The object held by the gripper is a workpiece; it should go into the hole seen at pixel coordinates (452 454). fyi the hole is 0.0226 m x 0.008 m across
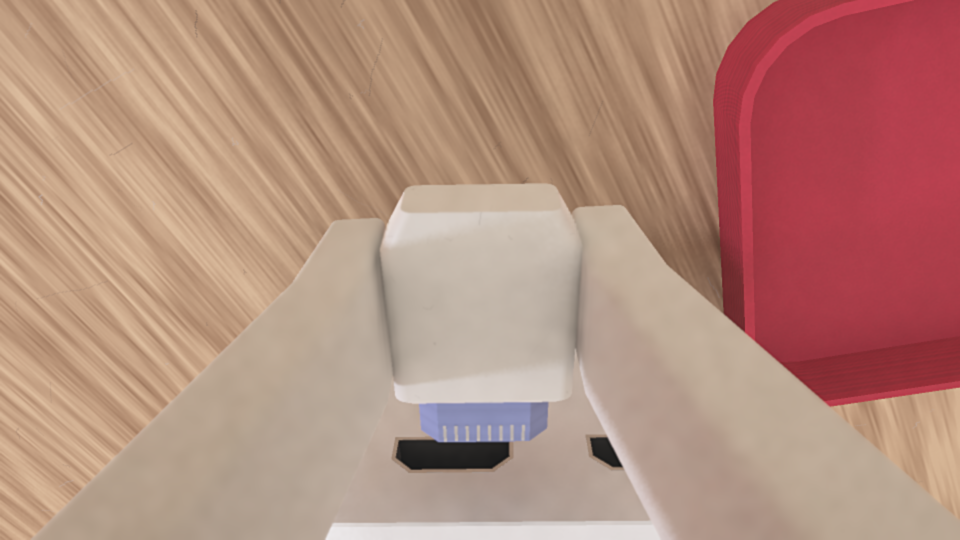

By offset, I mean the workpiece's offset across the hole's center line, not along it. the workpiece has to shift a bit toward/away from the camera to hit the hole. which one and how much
away, 8.5 mm
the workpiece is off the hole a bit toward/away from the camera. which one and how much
toward, 8.5 mm
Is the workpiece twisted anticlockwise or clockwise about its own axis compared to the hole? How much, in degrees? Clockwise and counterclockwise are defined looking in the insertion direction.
1° anticlockwise
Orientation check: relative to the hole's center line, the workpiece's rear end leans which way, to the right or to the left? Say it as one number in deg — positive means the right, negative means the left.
1
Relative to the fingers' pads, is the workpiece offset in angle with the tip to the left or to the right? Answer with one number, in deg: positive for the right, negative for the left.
-2
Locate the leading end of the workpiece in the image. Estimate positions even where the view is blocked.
(484, 427)
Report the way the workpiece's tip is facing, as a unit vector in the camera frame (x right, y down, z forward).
[0.01, 0.86, 0.50]
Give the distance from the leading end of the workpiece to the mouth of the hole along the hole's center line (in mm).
14.6
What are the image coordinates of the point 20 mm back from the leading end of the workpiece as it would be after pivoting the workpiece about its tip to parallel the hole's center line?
(479, 334)
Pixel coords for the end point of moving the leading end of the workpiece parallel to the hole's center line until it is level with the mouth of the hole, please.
(486, 485)
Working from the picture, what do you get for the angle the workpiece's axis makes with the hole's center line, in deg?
1
